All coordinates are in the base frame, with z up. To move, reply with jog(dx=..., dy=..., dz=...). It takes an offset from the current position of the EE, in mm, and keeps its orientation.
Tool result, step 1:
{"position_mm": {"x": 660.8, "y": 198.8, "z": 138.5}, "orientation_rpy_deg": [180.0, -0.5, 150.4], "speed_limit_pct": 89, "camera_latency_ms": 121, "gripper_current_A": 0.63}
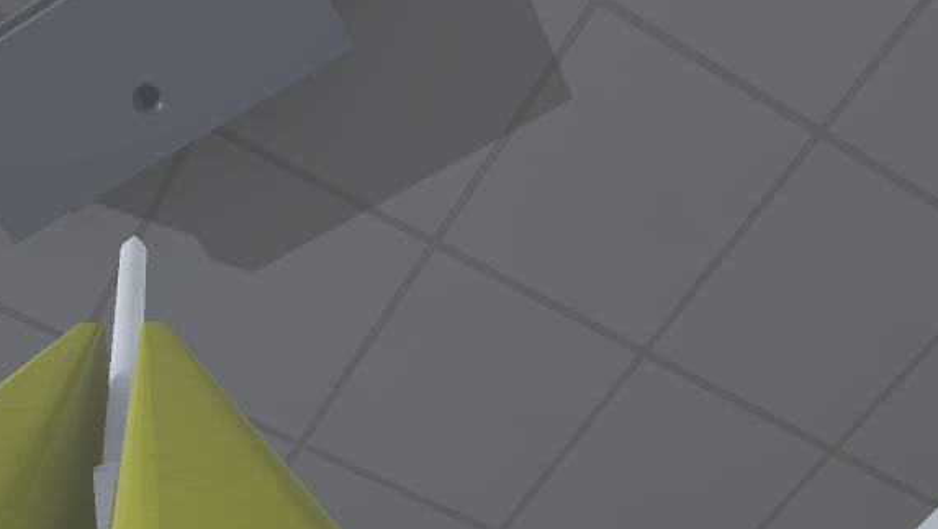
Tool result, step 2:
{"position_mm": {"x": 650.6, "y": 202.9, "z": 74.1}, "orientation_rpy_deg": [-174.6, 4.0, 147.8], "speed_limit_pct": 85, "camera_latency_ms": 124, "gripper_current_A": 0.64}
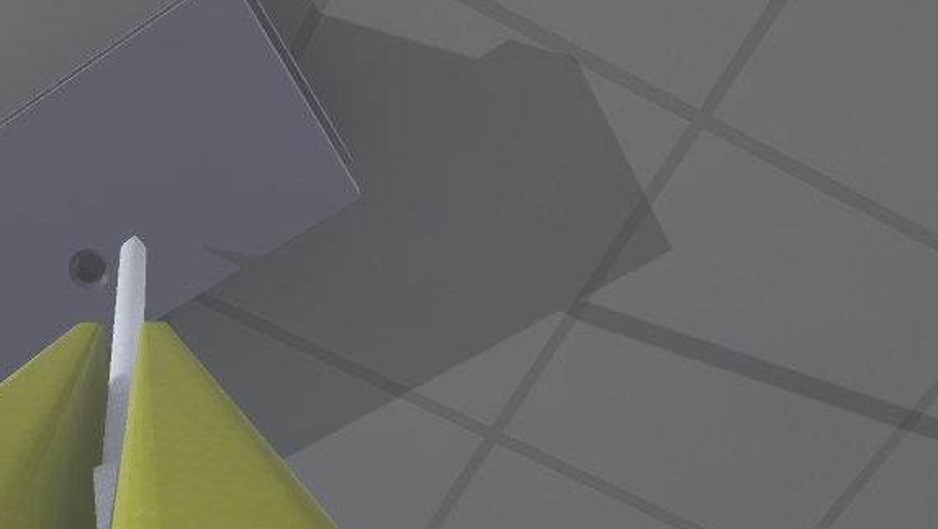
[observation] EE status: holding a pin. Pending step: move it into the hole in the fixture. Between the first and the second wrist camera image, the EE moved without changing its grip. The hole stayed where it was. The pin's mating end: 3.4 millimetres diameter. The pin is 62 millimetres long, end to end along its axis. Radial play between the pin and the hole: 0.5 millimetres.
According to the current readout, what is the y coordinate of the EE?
202.9 mm
